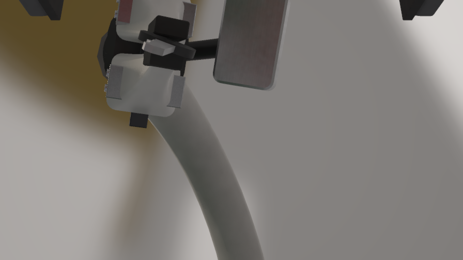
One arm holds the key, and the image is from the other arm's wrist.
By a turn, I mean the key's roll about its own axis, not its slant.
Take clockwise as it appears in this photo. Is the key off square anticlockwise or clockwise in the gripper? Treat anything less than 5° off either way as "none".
Clockwise

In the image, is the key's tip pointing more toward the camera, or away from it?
Toward

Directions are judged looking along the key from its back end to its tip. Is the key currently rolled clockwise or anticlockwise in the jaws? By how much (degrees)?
11° anticlockwise

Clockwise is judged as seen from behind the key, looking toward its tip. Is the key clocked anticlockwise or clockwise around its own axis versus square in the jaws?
Anticlockwise

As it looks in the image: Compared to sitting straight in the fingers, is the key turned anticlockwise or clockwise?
Clockwise
